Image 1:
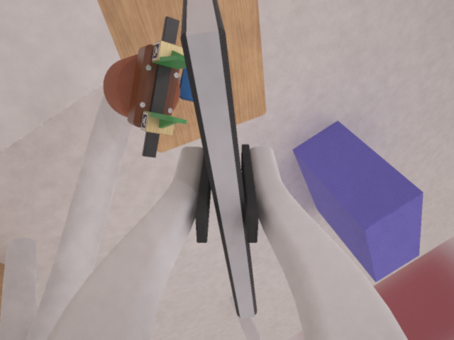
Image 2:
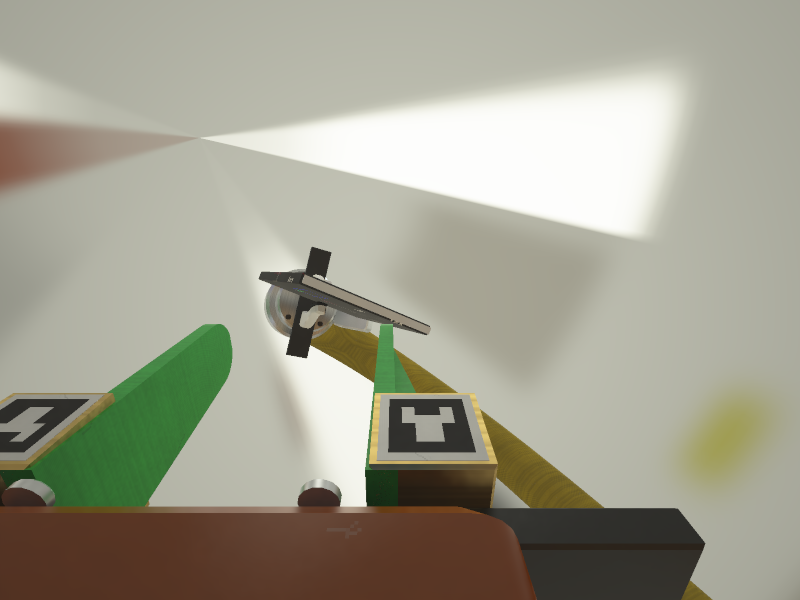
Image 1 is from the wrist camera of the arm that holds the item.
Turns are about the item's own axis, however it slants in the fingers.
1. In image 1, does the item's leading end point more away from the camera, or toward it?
away

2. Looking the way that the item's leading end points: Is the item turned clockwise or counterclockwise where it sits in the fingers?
counterclockwise

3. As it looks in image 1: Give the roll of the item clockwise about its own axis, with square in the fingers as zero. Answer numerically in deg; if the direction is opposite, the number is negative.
-7

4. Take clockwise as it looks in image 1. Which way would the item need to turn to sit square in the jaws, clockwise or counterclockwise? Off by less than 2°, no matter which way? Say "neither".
clockwise
